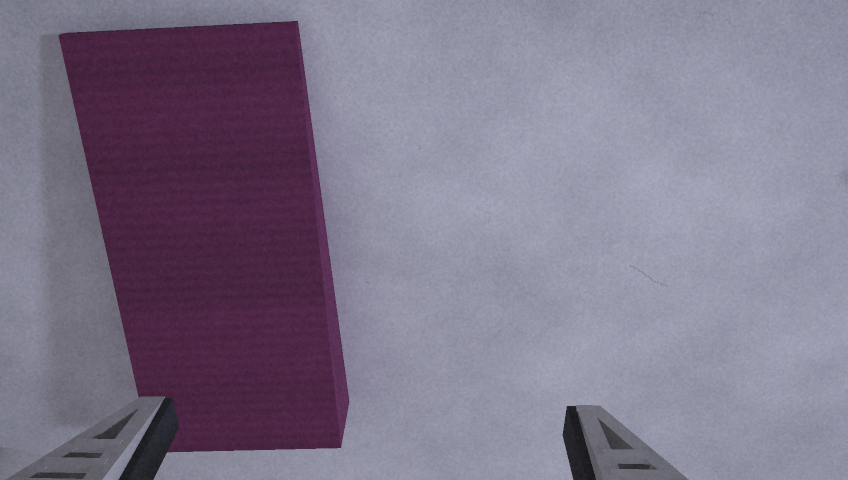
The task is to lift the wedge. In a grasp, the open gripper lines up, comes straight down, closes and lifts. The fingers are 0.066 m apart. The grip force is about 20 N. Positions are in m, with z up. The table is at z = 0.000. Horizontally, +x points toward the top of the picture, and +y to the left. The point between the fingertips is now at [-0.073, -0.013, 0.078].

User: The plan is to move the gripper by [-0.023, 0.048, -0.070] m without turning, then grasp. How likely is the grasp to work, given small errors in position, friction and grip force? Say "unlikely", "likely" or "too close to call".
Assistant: likely

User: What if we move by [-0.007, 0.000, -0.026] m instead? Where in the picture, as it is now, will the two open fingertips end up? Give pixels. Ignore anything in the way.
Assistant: [227, 354] and [538, 359]
